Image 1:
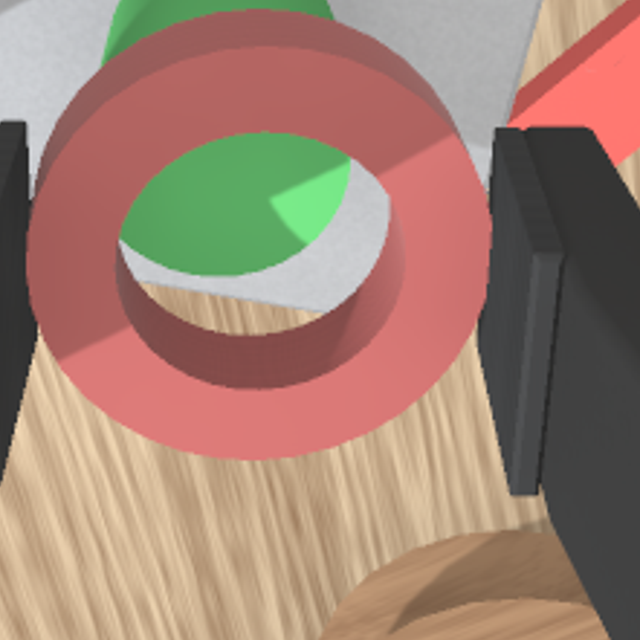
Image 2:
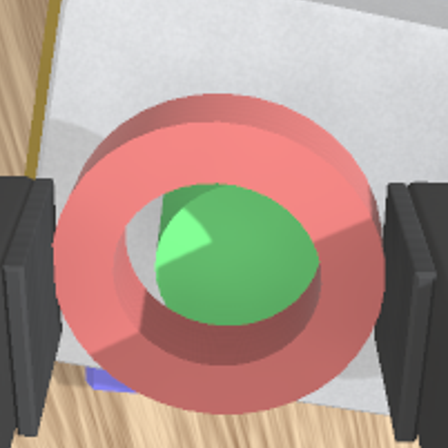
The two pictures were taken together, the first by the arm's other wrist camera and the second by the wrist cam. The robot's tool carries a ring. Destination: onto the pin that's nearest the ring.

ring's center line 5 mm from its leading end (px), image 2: (219, 259)
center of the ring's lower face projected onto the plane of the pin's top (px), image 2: (223, 235)

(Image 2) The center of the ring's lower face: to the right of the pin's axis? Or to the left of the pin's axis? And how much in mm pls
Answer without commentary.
left, 3.4 mm

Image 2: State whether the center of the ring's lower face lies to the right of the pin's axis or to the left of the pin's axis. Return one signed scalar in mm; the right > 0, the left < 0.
-3.4
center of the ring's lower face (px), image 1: (253, 216)
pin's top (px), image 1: (216, 160)
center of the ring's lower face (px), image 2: (223, 241)
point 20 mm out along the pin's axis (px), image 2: (252, 348)
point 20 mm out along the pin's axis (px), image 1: (208, 265)
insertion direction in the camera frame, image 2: [0.03, -0.42, 0.90]
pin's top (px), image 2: (249, 269)

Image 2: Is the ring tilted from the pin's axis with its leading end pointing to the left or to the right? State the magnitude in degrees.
right, 5°

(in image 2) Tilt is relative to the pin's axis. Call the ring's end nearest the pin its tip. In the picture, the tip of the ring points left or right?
right
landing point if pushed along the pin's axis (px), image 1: (253, 207)
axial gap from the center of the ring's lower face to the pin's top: 1.8 mm
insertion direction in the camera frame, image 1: [0.03, -0.44, 0.90]

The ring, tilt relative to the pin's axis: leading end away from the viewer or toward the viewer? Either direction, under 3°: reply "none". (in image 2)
none
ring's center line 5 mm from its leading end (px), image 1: (257, 241)

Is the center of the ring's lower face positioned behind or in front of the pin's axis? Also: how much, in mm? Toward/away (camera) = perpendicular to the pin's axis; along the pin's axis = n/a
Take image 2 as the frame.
in front, 5.1 mm

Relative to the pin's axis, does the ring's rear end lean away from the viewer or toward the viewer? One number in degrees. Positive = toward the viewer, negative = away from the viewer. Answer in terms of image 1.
1

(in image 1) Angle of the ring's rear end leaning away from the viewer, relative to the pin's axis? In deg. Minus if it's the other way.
-1
